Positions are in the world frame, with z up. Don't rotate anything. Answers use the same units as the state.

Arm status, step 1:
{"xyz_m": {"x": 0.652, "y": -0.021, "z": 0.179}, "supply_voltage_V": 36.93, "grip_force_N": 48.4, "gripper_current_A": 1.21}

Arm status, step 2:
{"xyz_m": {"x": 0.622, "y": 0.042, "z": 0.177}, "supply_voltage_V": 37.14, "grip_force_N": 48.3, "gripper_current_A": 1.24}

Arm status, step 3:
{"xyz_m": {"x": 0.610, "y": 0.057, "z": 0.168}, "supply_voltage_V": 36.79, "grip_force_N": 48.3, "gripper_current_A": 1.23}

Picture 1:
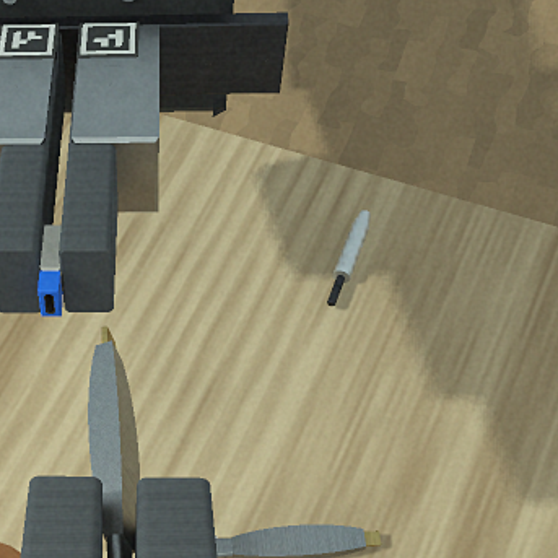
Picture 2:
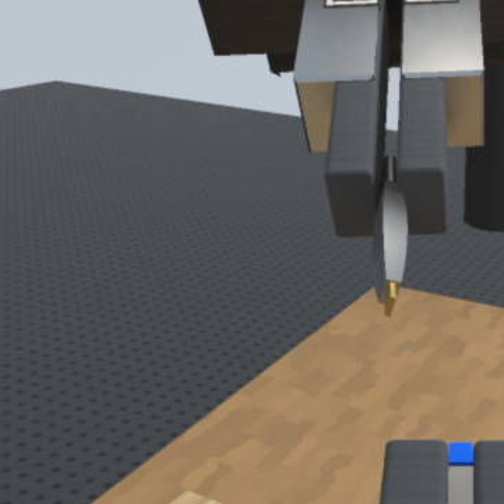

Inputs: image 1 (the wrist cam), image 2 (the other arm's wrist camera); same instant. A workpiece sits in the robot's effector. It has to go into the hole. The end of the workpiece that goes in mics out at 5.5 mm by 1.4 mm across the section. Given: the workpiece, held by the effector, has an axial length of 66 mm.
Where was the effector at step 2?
{"x": 0.622, "y": 0.042, "z": 0.177}

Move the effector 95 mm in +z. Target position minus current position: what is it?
{"x": 0.000, "y": 0.000, "z": 0.095}

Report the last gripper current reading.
1.23 A
